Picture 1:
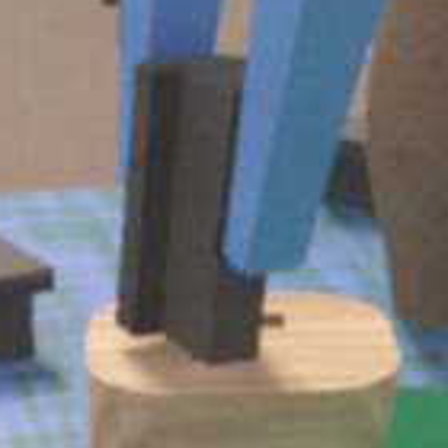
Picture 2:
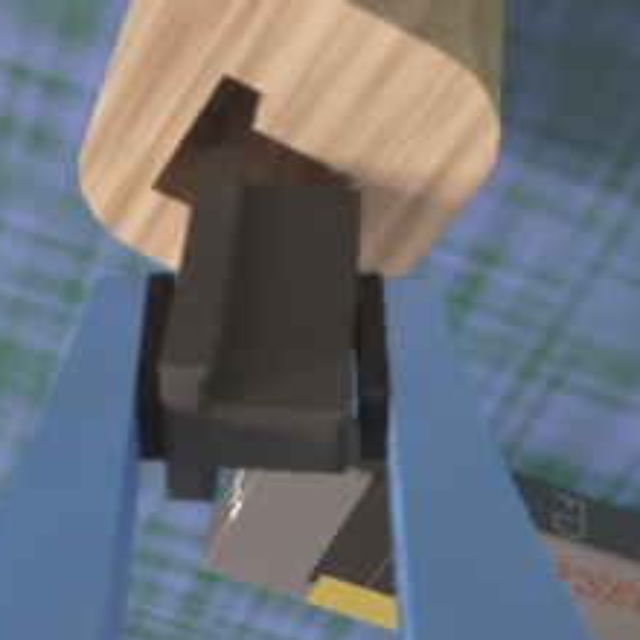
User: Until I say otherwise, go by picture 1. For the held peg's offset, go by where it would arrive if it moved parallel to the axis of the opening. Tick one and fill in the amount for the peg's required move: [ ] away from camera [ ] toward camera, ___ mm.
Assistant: Away from camera, 4.4 mm

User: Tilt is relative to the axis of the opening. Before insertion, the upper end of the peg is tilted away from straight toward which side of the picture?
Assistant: Right

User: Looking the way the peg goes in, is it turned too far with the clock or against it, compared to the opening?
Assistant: Against it

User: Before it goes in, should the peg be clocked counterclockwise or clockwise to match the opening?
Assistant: clockwise

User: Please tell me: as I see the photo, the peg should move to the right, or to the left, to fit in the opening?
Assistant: To the right

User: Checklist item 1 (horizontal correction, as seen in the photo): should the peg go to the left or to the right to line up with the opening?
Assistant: Right
